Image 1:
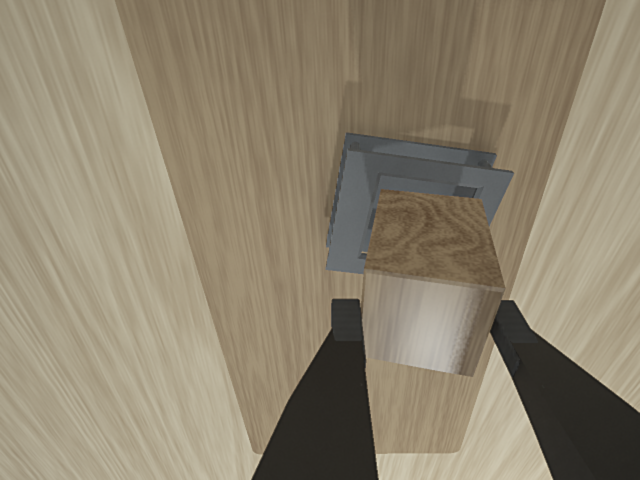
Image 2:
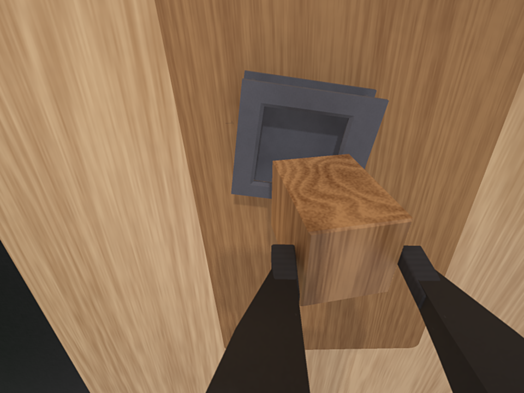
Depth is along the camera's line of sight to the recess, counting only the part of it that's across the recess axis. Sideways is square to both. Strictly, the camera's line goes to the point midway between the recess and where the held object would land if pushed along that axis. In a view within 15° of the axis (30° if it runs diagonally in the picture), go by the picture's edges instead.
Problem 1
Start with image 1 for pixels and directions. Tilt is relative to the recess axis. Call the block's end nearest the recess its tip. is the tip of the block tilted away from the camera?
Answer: yes

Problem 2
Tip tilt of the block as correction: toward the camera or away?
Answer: As correction, the tip should be tilted 6° toward the camera.

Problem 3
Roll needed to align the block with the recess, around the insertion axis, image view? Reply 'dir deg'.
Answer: cw 8

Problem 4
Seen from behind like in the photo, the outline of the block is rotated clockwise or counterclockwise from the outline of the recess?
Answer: counterclockwise

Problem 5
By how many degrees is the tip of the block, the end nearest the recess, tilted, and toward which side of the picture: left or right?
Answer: 11° to the right

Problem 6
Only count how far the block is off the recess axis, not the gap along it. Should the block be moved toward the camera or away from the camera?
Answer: away from the camera
